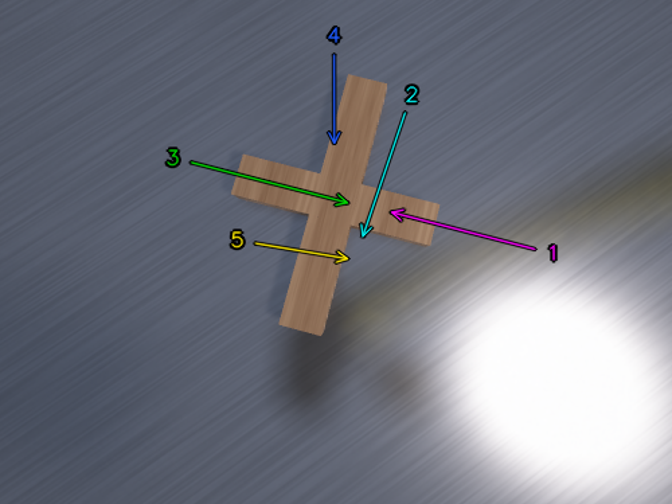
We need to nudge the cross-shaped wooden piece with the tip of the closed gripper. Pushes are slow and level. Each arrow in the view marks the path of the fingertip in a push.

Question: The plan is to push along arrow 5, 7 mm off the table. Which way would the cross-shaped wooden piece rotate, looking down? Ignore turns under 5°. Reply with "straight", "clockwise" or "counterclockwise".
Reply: counterclockwise
